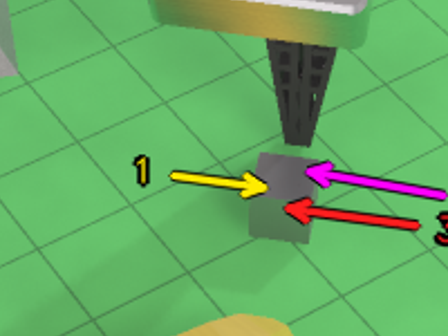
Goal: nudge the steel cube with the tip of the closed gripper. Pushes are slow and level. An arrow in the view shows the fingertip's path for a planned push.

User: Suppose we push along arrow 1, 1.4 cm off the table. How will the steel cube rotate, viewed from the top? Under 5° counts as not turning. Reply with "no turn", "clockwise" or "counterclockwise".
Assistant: no turn
